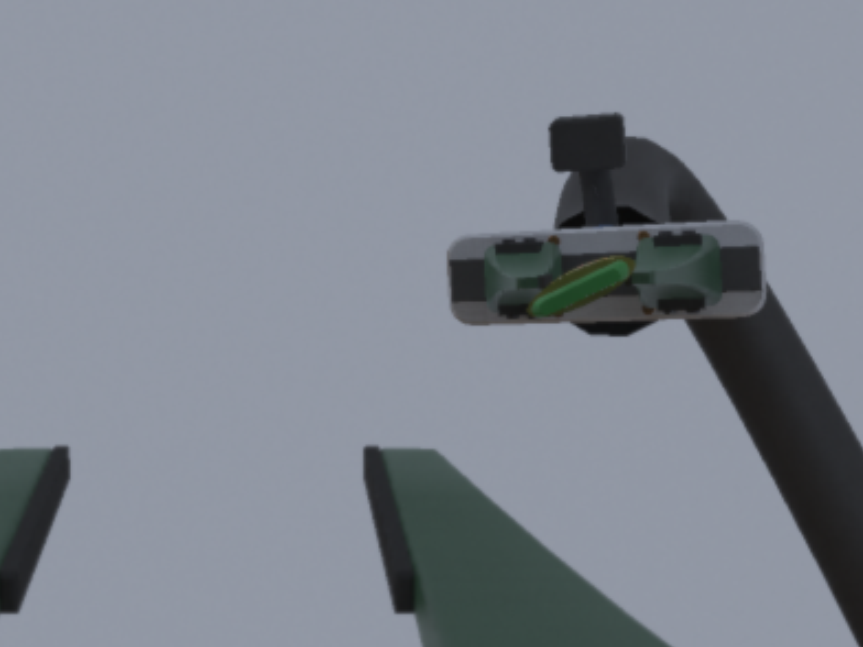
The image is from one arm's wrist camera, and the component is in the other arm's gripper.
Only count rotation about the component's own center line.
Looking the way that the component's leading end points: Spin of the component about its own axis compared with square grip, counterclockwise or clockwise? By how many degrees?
24 degrees clockwise
